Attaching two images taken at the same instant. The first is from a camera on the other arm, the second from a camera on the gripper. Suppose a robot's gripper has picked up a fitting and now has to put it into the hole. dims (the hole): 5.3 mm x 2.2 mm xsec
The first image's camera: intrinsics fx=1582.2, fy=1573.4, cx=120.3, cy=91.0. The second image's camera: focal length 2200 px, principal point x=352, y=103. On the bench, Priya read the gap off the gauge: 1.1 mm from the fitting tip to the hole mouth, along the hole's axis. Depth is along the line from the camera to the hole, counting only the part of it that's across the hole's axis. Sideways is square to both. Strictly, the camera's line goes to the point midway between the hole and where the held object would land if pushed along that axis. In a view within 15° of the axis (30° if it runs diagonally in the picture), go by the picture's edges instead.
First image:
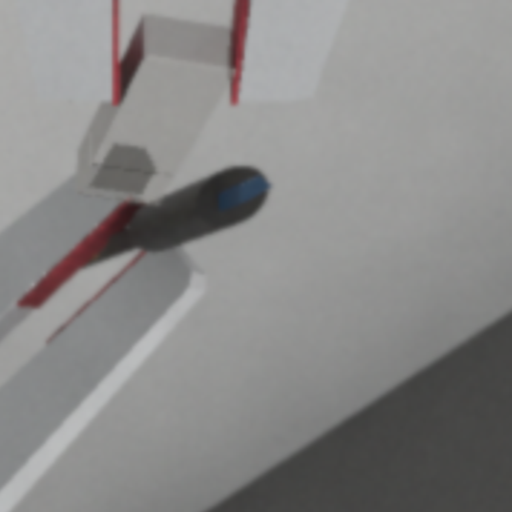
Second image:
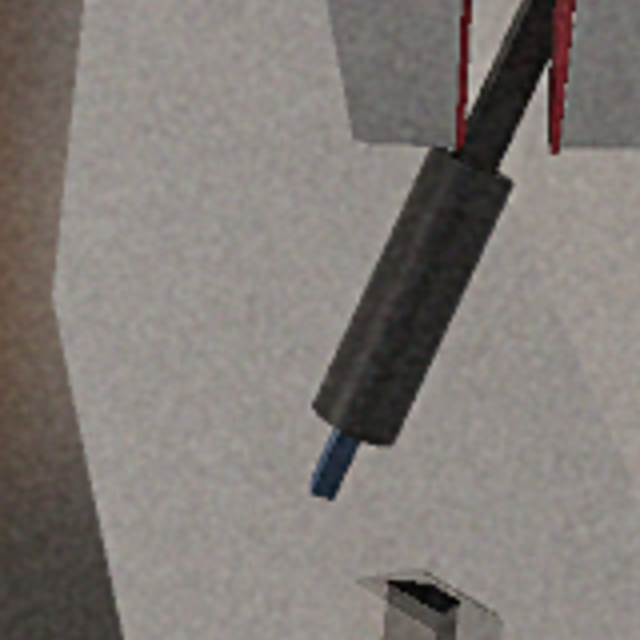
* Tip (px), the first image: x=253, y=187
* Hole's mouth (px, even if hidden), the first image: x=116, y=180
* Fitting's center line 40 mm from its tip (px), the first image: x=111, y=244
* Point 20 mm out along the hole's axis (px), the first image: x=67, y=273
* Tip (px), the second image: x=321, y=491
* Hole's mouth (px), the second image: x=429, y=594
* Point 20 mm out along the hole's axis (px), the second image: x=461, y=267
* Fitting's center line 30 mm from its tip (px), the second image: x=514, y=74
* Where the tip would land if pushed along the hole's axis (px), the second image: x=320, y=507
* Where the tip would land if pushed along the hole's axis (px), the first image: x=257, y=182

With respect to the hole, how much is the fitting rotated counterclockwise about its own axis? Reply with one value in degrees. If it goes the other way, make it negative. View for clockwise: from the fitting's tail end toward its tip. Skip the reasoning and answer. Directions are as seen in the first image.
-35

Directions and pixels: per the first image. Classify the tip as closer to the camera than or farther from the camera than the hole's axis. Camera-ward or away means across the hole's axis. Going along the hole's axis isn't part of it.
Farther

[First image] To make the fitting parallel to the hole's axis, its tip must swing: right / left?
Left

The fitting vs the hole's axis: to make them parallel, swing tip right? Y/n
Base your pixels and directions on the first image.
No

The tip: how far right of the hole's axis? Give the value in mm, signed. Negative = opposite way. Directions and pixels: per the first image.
12.1

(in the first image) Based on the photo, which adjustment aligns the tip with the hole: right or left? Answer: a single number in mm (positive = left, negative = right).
12.1

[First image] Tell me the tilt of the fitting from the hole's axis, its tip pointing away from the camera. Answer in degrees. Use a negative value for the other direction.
-14
